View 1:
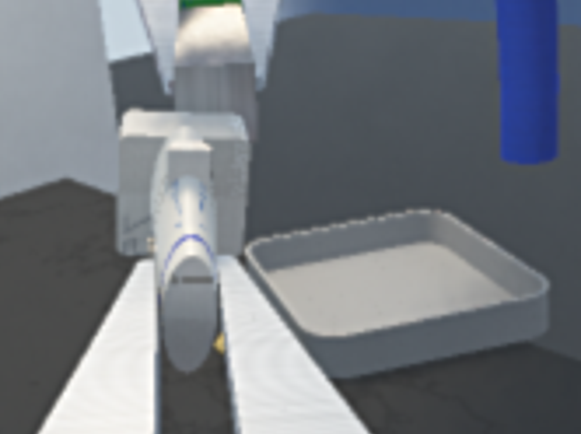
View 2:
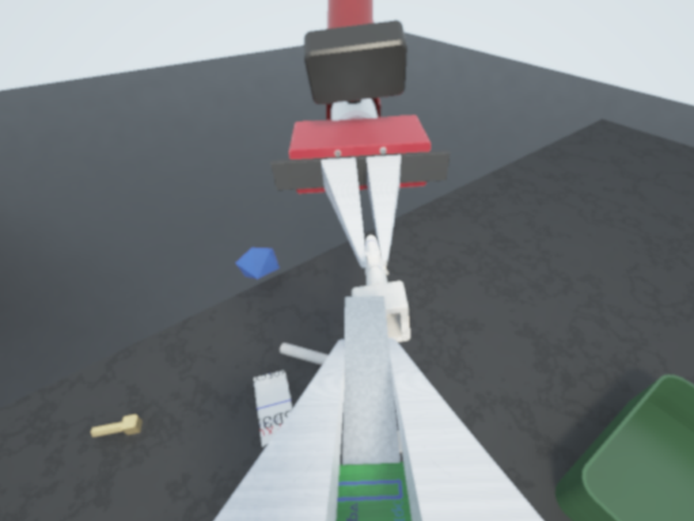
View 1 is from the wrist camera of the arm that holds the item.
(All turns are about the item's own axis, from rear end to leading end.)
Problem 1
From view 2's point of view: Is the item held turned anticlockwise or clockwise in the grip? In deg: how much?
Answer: 6 deg anticlockwise
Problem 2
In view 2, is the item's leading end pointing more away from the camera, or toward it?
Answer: toward
